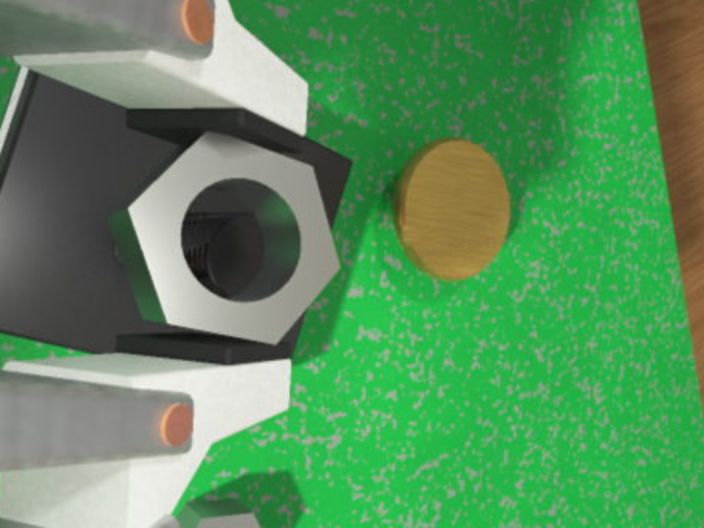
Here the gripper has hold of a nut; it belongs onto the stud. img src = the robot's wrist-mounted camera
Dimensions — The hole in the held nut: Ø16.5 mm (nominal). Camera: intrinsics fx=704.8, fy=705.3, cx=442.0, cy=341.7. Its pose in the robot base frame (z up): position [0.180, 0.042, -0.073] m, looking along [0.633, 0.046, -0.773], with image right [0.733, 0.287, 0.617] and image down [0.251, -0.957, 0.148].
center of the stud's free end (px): (251, 259)
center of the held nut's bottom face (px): (211, 245)
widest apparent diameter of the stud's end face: 85 px
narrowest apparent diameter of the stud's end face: 80 px
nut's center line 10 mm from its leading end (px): (234, 242)
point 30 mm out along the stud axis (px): (340, 271)
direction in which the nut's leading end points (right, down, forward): [-0.58, -0.07, 0.81]
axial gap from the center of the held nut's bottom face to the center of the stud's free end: 10.7 mm
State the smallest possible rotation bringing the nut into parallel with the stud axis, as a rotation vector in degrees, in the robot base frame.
[4, 4, 0]
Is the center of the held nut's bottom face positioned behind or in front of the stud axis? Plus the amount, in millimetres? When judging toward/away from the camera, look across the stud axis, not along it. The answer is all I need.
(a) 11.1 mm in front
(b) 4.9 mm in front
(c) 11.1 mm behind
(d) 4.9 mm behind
a
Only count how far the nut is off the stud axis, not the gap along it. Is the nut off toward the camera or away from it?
toward
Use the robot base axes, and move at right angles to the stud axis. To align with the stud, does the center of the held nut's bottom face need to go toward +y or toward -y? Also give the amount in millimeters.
0.9 mm +y
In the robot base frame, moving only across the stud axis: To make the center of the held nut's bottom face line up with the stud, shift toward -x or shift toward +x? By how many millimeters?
11.2 mm +x
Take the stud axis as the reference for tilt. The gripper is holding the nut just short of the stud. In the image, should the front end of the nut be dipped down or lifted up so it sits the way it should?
up
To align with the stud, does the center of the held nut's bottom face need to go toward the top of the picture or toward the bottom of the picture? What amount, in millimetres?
1.4 mm down
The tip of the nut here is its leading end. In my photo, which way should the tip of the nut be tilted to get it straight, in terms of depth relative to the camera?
Toward the camera
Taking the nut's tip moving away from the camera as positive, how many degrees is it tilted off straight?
3°
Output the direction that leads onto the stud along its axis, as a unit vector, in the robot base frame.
[0.00, 0.00, -1.00]
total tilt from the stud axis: 5°
